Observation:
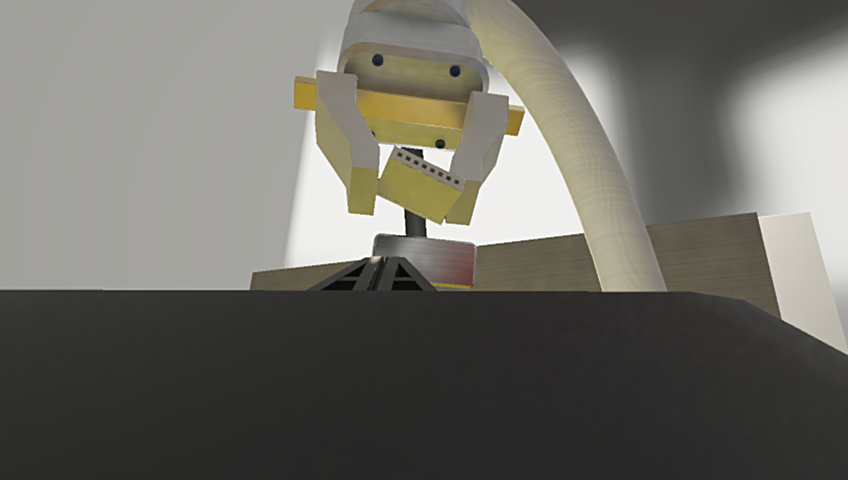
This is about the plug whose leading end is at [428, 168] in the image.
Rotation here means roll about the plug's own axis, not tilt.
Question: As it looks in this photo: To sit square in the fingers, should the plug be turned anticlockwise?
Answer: Yes
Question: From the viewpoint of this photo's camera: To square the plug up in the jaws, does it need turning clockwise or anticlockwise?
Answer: Anticlockwise
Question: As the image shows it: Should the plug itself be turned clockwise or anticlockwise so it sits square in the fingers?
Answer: Anticlockwise
